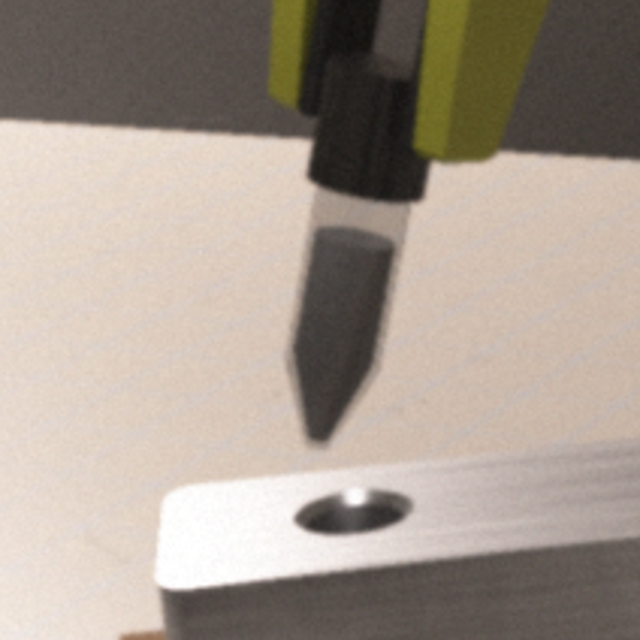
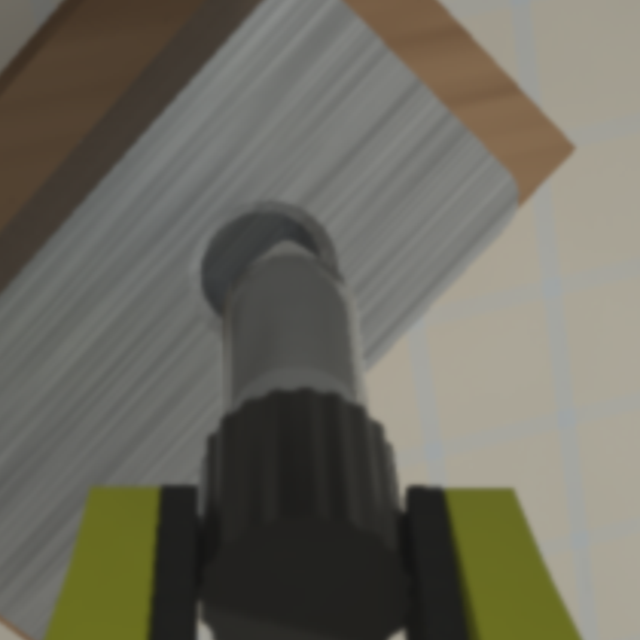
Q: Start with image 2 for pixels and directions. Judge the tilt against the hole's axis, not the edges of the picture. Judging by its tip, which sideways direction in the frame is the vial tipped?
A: Right
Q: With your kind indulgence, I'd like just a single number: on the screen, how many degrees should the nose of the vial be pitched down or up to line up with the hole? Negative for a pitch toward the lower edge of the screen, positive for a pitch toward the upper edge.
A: -14°
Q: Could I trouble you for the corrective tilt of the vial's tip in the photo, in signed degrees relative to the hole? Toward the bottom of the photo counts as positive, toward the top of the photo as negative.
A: +14°
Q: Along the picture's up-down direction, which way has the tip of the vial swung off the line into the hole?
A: Upward
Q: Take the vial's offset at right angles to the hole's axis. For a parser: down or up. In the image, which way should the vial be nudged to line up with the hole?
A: down
